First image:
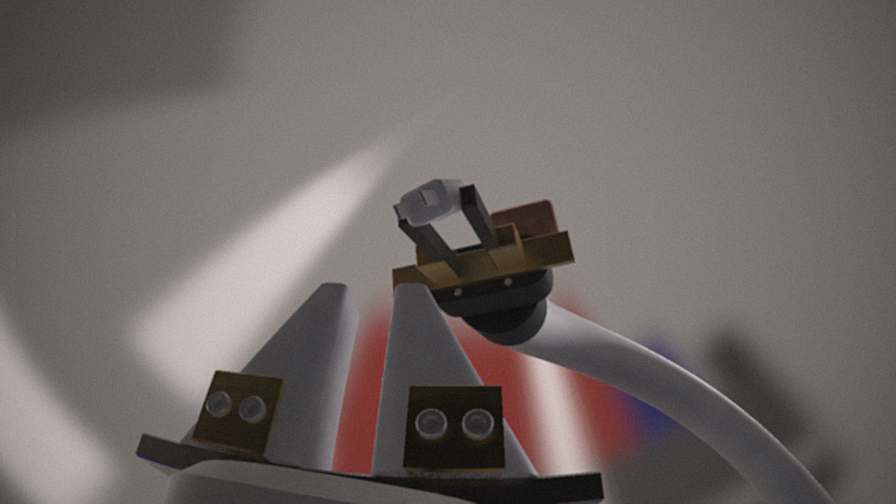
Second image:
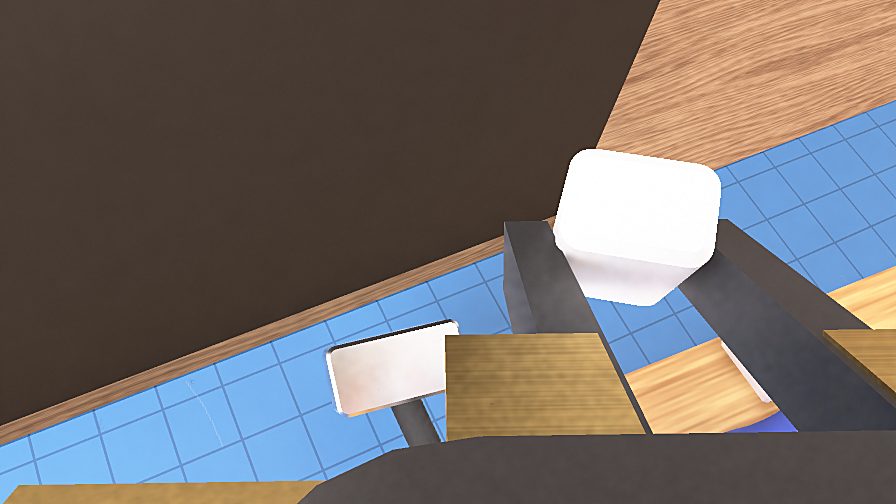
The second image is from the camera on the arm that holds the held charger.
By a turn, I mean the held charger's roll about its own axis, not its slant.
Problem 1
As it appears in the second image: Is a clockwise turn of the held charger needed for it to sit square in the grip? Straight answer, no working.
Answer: No
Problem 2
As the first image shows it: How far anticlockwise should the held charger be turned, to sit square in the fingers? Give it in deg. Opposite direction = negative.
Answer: -11
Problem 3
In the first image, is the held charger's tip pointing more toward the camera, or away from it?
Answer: Toward
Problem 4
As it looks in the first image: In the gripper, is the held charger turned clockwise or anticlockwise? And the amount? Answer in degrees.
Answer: Anticlockwise, 11°
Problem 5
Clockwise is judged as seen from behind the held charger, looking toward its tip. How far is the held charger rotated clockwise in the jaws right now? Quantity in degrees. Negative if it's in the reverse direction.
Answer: 11
